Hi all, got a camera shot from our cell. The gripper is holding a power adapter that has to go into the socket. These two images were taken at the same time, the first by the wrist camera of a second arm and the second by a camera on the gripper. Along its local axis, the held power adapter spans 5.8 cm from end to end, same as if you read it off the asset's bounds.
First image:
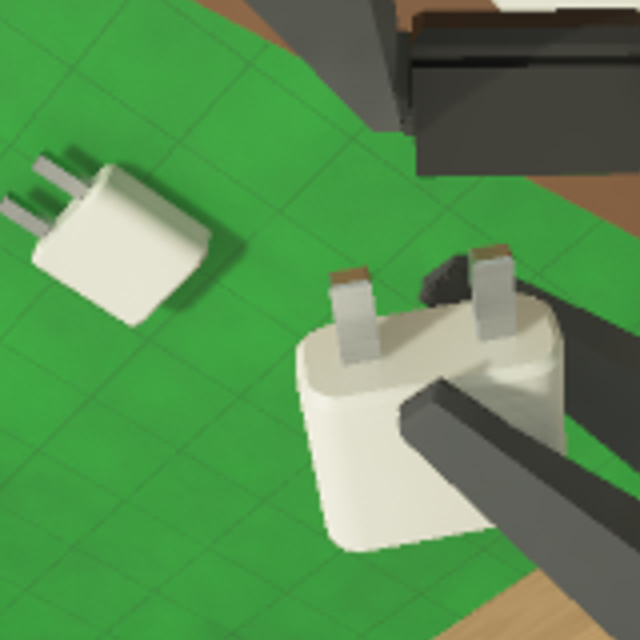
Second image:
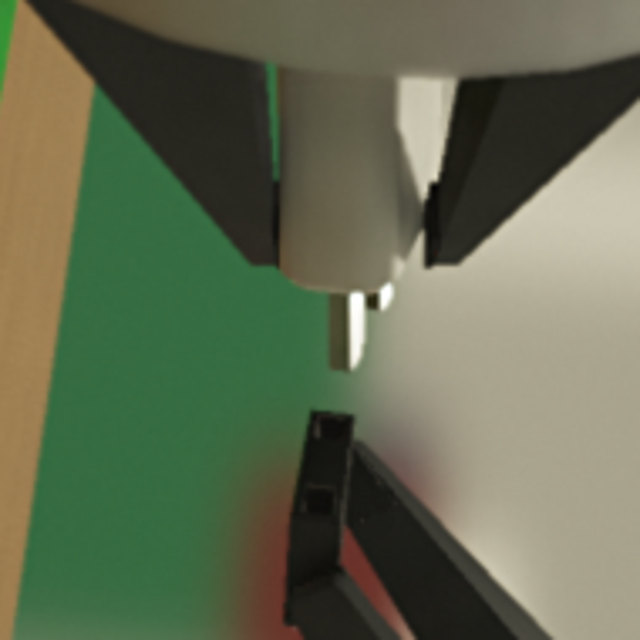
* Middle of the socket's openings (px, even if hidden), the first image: (528,160)
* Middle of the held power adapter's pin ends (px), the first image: (420,264)
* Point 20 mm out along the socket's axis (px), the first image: (527,264)
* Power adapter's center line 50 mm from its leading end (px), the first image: (441,468)
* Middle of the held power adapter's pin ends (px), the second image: (360,332)
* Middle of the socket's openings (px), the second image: (325,460)
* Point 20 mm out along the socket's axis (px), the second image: (333,357)
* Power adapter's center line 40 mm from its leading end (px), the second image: (365,113)
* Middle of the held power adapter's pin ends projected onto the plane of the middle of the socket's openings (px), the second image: (353,412)
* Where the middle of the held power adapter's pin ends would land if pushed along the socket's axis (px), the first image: (415,177)
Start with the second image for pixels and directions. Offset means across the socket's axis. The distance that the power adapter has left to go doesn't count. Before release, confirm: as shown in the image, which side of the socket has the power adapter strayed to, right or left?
Right
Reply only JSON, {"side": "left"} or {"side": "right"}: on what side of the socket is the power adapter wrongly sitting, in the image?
{"side": "right"}
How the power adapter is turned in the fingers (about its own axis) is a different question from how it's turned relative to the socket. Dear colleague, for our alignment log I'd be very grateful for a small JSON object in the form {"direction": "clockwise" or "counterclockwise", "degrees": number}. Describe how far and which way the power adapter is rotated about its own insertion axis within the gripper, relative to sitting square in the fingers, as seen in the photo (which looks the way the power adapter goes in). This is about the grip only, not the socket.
{"direction": "clockwise", "degrees": 16}
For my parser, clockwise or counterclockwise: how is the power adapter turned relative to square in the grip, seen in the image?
clockwise
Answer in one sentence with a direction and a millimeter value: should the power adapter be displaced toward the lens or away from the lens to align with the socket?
It should be displaced 16 mm toward the lens.
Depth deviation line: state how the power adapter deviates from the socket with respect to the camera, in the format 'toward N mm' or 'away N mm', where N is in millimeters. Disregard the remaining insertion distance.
away 16 mm
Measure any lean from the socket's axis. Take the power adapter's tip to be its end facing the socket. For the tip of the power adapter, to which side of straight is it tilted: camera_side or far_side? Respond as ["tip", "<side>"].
["tip", "far_side"]
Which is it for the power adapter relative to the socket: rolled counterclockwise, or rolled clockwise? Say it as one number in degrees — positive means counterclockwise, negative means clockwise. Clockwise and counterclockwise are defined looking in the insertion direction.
-11
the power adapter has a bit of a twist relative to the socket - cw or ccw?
cw
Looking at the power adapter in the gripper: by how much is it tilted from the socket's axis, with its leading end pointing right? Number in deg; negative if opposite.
4
